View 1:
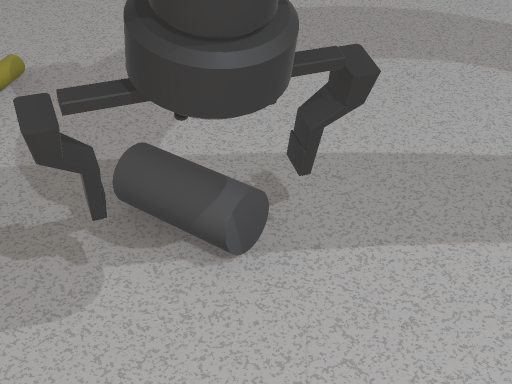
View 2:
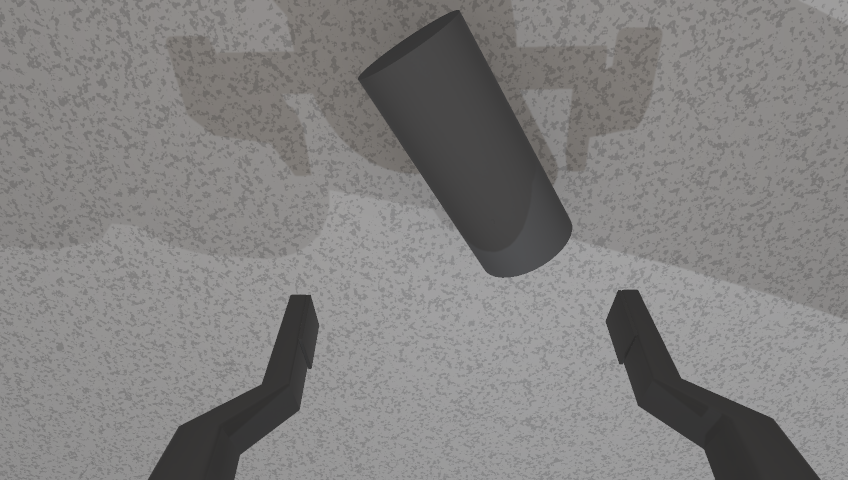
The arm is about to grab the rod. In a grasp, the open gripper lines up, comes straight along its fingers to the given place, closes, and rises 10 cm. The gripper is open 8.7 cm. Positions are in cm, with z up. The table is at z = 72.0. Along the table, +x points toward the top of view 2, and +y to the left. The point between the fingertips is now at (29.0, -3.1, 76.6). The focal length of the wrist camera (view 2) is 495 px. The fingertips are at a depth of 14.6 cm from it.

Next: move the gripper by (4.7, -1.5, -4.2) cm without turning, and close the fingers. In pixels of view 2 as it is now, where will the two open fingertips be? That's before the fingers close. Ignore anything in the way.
(371, 112) and (643, 107)

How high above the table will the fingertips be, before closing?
0.5 cm

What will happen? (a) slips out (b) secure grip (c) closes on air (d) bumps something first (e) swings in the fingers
b

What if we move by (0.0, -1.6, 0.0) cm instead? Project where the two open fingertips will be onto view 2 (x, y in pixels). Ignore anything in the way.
(370, 310) and (666, 305)

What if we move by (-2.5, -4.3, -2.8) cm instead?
(452, 317) and (689, 313)
